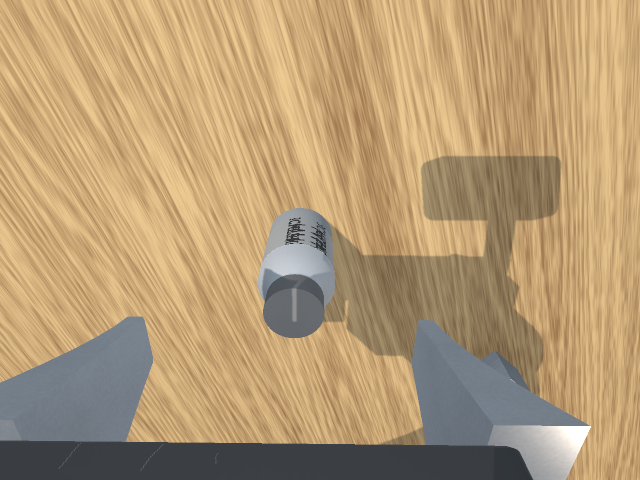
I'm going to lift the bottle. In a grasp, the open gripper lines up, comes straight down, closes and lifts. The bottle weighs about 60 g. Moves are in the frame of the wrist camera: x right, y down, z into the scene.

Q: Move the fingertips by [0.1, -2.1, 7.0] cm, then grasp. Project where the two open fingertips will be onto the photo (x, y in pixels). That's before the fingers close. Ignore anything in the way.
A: [214, 258] and [382, 261]

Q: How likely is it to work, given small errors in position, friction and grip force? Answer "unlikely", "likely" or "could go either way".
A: could go either way

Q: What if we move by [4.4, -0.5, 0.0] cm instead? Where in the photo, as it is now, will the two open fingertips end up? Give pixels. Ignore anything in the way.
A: [295, 321] and [561, 325]

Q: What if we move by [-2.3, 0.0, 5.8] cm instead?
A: [153, 306] and [332, 308]

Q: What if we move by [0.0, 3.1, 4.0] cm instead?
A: [191, 390] and [391, 392]

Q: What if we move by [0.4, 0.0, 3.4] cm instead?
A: [195, 317] and [403, 319]

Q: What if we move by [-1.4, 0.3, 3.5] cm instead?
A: [151, 323] and [358, 326]

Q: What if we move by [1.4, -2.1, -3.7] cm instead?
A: [142, 279] and [525, 284]

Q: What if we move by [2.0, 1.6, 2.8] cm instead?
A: [235, 363] and [450, 365]

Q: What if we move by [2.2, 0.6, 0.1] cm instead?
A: [221, 356] and [486, 359]
